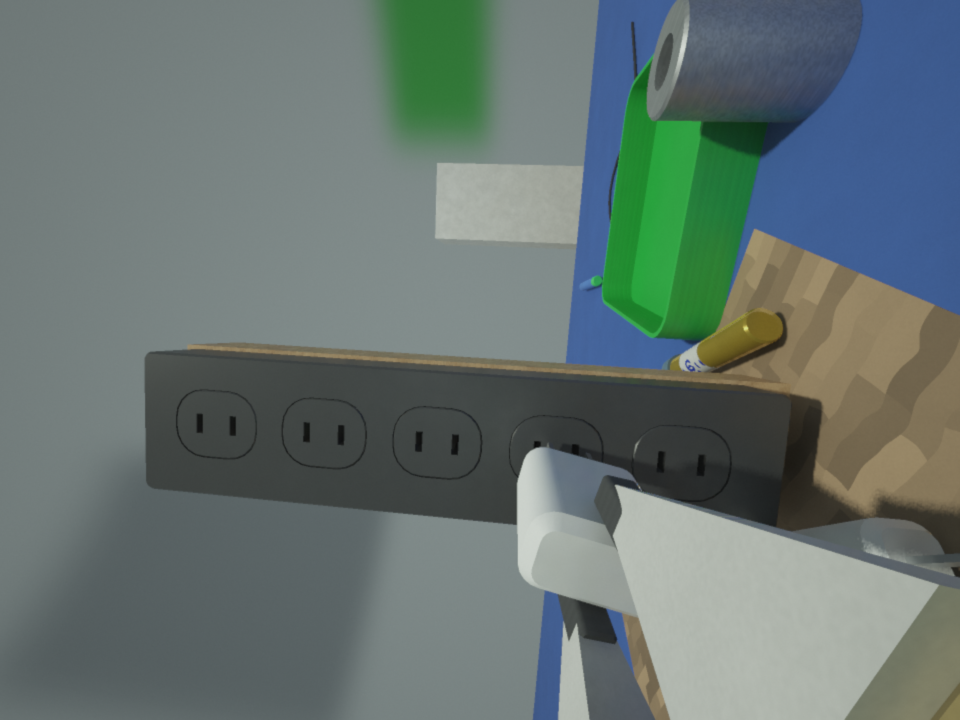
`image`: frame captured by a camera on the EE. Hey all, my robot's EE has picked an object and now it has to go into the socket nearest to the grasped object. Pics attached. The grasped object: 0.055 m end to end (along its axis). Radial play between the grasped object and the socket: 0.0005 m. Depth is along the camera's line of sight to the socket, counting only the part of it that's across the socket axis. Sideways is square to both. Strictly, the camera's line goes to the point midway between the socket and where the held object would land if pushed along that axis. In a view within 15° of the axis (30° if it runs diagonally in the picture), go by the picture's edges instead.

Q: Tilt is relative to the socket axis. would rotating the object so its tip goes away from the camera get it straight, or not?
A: yes
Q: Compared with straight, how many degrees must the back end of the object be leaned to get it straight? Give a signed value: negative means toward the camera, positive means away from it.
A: -5°
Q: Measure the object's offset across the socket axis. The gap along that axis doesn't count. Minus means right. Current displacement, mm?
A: -2.8 mm
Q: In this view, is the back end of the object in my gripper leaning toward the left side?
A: Yes
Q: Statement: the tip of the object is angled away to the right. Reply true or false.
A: true
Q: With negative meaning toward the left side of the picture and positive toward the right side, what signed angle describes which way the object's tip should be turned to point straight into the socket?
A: -2°
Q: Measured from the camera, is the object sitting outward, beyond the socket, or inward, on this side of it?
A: Outward
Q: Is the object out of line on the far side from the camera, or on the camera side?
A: On the far side from the camera, 1.5 mm.
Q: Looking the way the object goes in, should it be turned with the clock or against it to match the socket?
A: Against it
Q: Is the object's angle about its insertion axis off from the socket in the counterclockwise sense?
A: No.
